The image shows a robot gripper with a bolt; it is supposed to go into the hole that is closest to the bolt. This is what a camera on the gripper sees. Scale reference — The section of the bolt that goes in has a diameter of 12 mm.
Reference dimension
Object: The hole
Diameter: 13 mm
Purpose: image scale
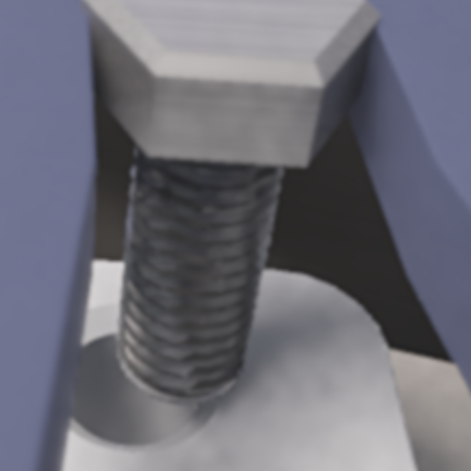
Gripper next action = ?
Move the bolt 4.3 mm left and 0.8 mm towards the camera. Then slide it straight in.
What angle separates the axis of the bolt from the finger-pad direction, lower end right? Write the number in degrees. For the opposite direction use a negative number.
-2
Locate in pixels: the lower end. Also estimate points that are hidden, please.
x=179, y=355
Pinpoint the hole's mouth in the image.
x=130, y=372
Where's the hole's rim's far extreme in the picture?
x=136, y=318
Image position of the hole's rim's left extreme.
x=61, y=364
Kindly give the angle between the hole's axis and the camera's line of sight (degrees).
39
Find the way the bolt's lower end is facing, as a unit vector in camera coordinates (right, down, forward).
[-0.03, 0.83, 0.56]
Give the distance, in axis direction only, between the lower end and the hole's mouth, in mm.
2.1
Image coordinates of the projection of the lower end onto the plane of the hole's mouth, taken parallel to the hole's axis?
x=177, y=370
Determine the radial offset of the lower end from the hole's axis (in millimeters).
4.4
